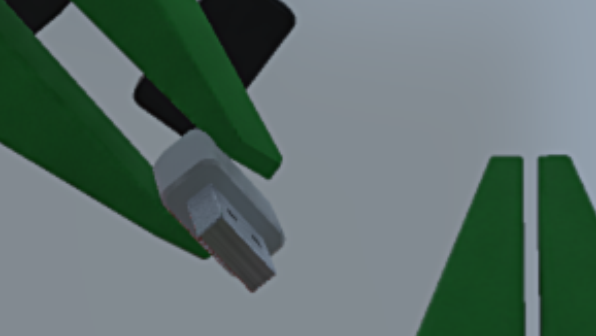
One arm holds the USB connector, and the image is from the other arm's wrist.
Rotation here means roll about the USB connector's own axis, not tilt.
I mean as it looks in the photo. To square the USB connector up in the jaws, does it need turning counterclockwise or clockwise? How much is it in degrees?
13 degrees counterclockwise
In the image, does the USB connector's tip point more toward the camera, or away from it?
toward
